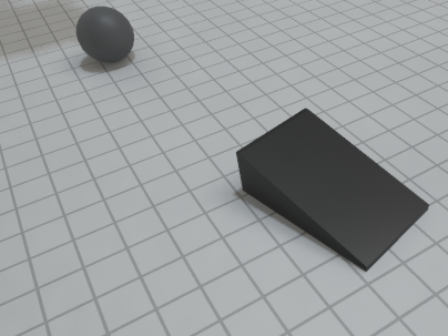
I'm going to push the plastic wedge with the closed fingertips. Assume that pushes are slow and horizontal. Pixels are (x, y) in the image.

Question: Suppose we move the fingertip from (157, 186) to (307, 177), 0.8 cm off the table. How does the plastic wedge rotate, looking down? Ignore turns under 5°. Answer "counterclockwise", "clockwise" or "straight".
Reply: clockwise
